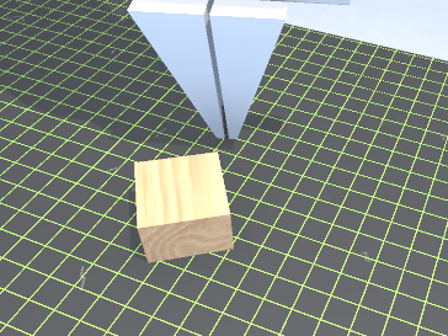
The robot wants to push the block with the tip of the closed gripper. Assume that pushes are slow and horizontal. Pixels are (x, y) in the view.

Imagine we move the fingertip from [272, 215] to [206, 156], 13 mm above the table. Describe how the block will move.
It slides, and turns counterclockwise by about 20° (seen from above).
